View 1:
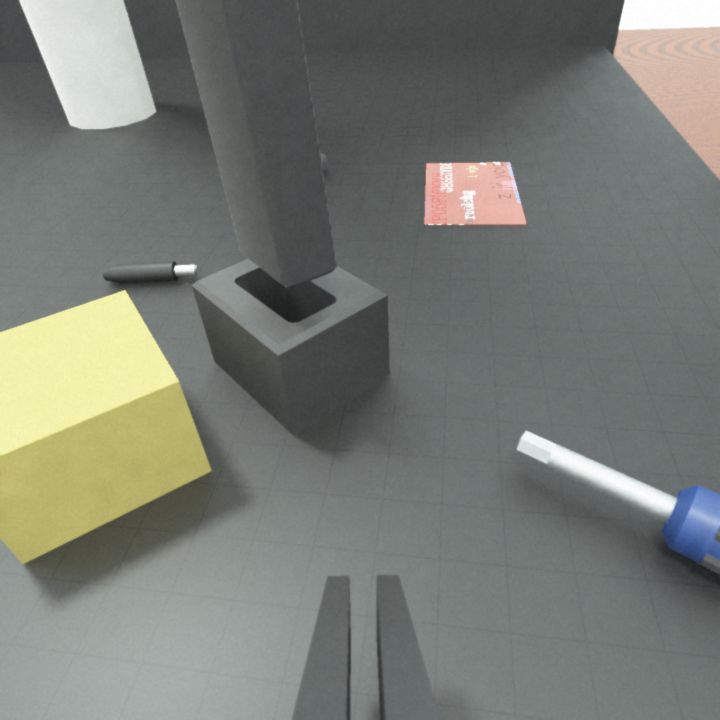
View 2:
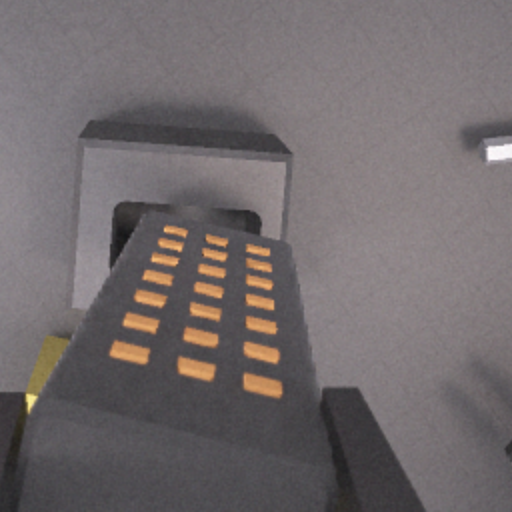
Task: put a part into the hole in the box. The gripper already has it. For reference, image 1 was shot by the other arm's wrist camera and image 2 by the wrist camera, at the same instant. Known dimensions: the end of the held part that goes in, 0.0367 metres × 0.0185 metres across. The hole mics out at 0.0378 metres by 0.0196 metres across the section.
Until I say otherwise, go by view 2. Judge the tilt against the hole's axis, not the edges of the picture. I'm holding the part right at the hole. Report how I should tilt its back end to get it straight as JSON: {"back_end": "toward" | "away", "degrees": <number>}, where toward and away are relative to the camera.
{"back_end": "away", "degrees": 2}

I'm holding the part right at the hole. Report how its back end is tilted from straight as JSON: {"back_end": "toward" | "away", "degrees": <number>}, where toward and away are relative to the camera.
{"back_end": "toward", "degrees": 2}

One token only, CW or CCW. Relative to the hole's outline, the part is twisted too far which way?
CW

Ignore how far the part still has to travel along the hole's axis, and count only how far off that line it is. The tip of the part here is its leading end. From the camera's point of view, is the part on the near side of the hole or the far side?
The far side.

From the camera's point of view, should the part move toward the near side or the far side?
Toward the near side.

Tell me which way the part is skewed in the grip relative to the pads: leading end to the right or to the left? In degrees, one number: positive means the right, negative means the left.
6

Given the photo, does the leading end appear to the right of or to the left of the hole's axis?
Right

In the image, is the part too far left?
No

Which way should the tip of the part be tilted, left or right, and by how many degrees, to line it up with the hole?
Left, 6 degrees

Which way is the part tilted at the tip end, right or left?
Right

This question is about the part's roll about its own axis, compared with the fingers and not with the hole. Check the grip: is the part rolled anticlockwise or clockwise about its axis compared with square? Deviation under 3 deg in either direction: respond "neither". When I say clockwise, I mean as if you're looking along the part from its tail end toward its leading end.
Clockwise
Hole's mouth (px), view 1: (283, 289)
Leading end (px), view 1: (287, 262)
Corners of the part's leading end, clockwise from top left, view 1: (244, 254), (285, 240), (334, 271), (289, 288)
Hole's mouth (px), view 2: (185, 244)
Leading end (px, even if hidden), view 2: (211, 262)
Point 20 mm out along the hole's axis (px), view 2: (187, 267)
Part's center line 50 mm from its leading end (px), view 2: (198, 335)
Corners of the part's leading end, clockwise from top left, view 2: (148, 214), (288, 247), (273, 310), (135, 277)
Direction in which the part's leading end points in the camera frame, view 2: [0.09, -0.02, 1.00]
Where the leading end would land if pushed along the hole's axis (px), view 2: (208, 247)
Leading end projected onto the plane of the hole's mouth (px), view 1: (292, 296)

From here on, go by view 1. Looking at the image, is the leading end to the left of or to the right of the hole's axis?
Right

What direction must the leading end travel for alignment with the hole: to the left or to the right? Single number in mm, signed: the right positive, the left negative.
-2.6
